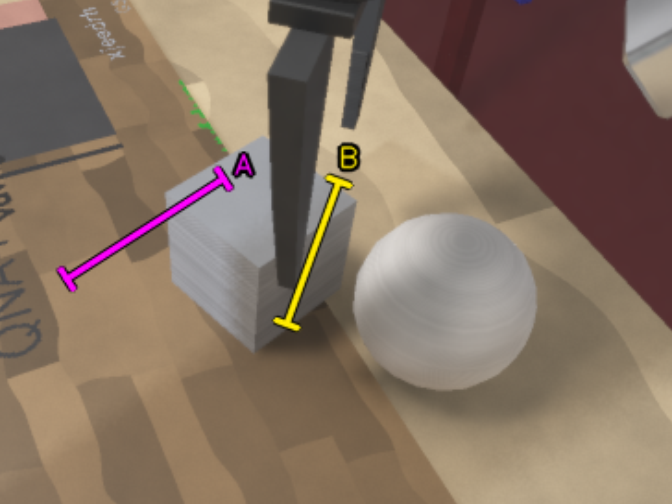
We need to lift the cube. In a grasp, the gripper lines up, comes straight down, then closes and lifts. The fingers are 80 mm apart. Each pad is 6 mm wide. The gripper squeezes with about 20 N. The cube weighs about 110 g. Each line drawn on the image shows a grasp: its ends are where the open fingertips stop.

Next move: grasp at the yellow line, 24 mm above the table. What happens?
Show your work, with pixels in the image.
Open fingertips: (286, 324) and (339, 181)
Way in: clear.
The fingers overlap it by 26 mm from their tips.
They meet a corner or a slope.
That's too steep for friction to hold.
Answer: It slips out as the fingers close.
